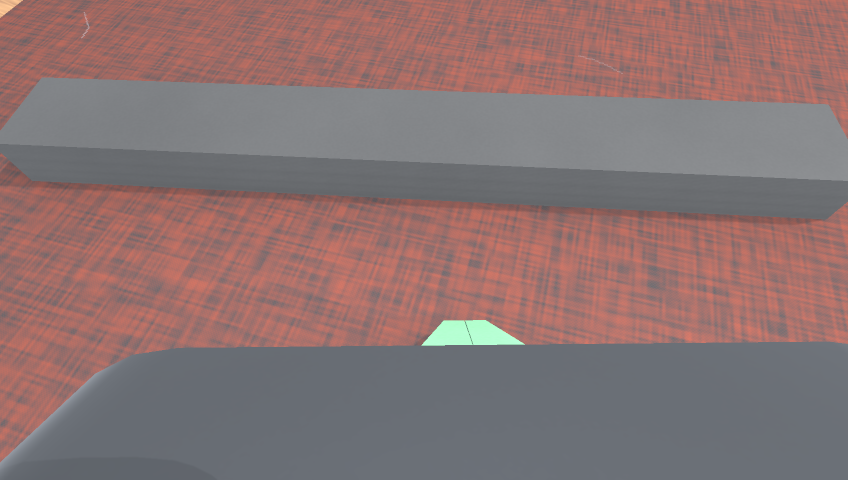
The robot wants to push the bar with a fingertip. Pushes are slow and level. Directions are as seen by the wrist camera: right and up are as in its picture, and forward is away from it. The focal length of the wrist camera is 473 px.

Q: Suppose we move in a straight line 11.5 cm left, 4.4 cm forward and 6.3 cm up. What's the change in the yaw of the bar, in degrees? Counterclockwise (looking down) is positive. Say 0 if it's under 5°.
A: -10
